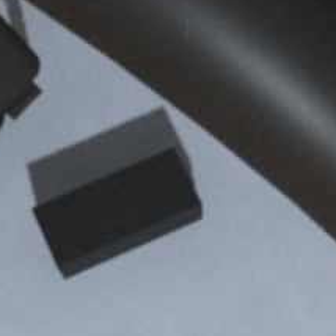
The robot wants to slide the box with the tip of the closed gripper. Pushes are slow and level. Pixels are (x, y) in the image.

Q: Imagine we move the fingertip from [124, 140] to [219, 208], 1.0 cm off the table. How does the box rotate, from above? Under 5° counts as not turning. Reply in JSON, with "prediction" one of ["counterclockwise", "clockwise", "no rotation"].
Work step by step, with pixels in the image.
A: In the image, it goes mostly right.
The center of mass is at [119, 213]. Projected to the push's height, it's at [120, 217].
The push's line passes above the center of mass.
Pushing right, above the center of mass, turns it clockwise.
Answer: {"prediction": "clockwise"}
